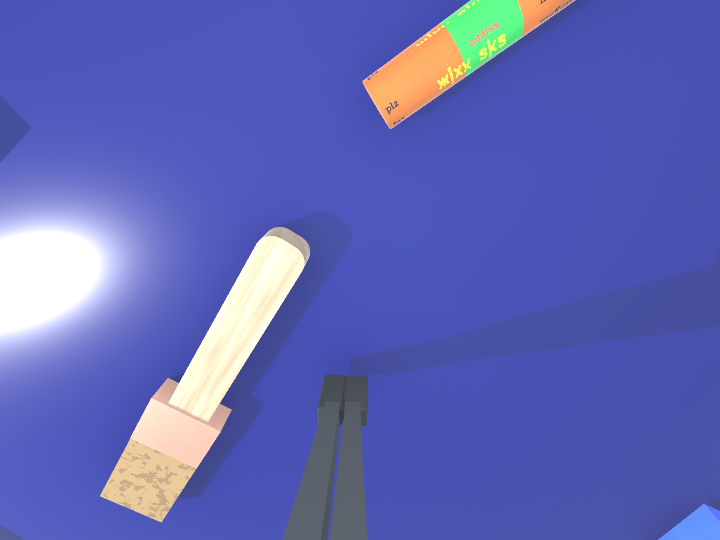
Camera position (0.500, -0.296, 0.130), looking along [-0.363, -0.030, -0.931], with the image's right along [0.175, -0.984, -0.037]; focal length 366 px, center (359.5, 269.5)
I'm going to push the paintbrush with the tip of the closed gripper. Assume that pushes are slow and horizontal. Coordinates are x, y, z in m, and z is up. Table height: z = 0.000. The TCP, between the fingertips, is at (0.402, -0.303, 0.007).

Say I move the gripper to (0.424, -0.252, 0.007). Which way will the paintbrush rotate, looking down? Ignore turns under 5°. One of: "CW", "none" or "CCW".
CCW

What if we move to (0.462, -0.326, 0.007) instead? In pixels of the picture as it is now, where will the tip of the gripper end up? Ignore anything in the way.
(435, 255)

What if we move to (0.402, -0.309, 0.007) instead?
(358, 384)
